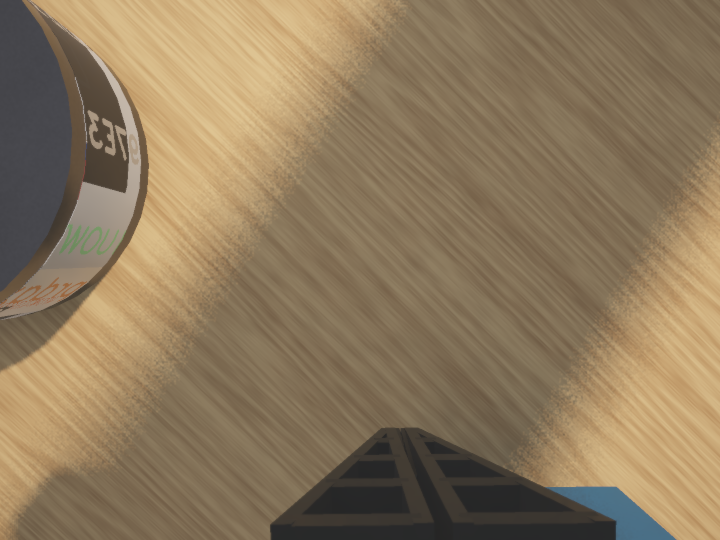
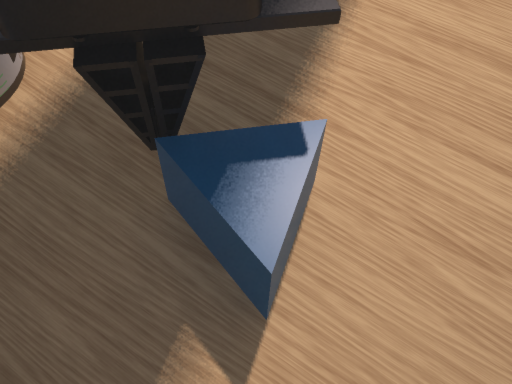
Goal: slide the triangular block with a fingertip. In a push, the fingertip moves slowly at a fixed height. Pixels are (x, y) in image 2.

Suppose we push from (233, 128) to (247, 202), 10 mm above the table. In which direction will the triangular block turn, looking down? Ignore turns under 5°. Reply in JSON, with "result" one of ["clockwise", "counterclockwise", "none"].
{"result": "none"}
